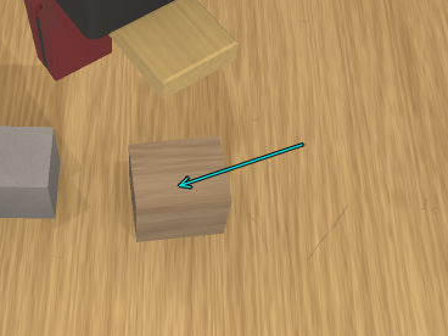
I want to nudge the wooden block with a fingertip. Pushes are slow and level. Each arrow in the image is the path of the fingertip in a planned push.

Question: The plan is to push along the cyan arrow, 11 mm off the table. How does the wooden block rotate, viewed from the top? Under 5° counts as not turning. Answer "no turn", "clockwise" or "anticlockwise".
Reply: anticlockwise
